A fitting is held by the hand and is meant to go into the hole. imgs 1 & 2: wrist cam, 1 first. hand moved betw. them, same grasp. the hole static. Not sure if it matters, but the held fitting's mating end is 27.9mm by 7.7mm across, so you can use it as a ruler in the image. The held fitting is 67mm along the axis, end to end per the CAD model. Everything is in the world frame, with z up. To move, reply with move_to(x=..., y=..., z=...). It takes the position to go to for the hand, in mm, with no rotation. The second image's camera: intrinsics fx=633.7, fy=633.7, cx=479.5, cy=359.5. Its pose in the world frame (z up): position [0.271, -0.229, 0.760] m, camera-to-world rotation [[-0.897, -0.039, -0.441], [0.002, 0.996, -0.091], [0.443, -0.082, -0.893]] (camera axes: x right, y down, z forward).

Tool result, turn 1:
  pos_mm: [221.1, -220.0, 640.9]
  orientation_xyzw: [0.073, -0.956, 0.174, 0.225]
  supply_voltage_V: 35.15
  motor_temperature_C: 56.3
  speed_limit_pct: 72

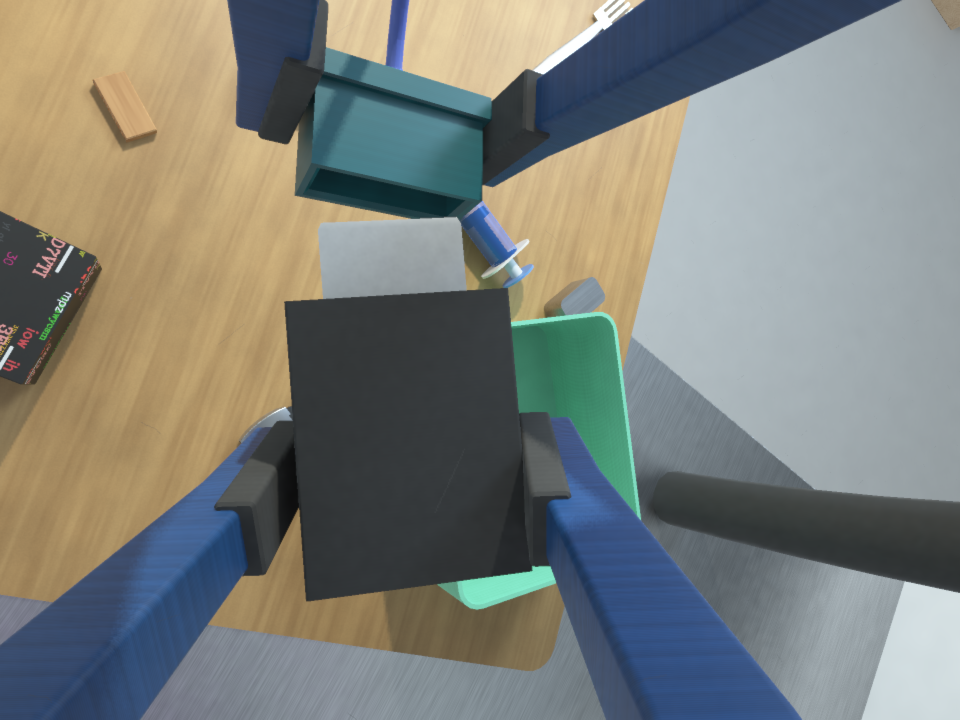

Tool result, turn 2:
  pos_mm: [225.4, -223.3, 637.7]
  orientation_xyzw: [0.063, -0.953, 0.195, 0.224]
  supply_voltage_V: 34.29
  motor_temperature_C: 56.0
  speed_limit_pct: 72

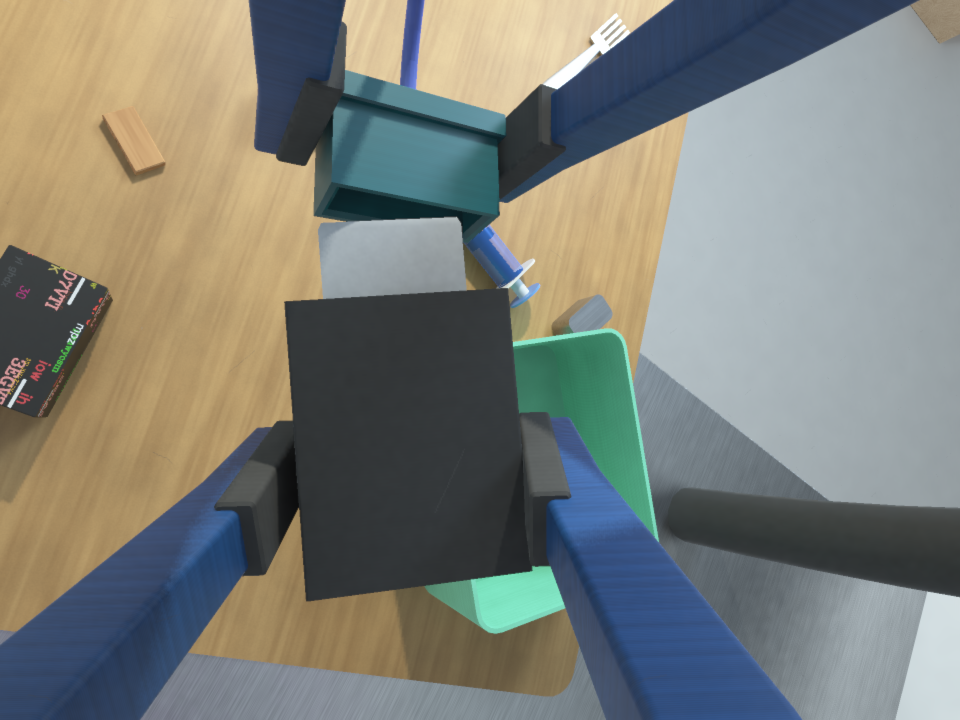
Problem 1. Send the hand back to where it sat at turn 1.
move_to(x=221.1, y=-220.0, z=640.9)
